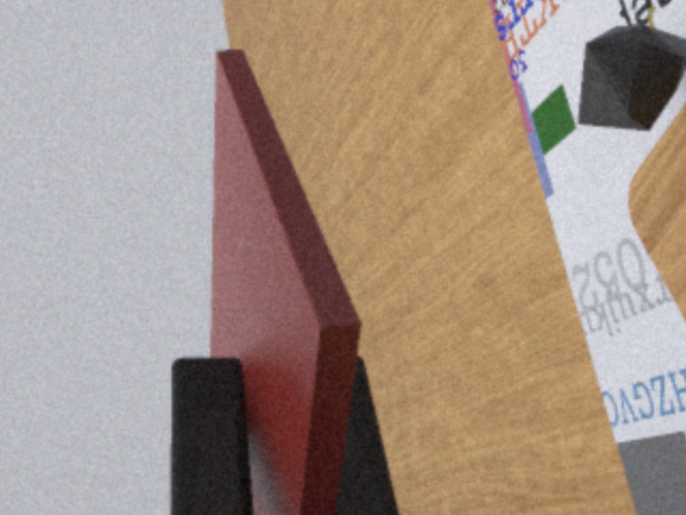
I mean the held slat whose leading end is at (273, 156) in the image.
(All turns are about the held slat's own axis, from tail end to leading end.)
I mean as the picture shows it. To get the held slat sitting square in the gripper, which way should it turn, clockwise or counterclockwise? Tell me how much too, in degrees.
Clockwise, 8 deg
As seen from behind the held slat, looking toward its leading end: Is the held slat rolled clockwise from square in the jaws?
Yes
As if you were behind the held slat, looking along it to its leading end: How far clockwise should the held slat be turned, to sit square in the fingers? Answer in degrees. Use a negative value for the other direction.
-8
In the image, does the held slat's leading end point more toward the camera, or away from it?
Toward
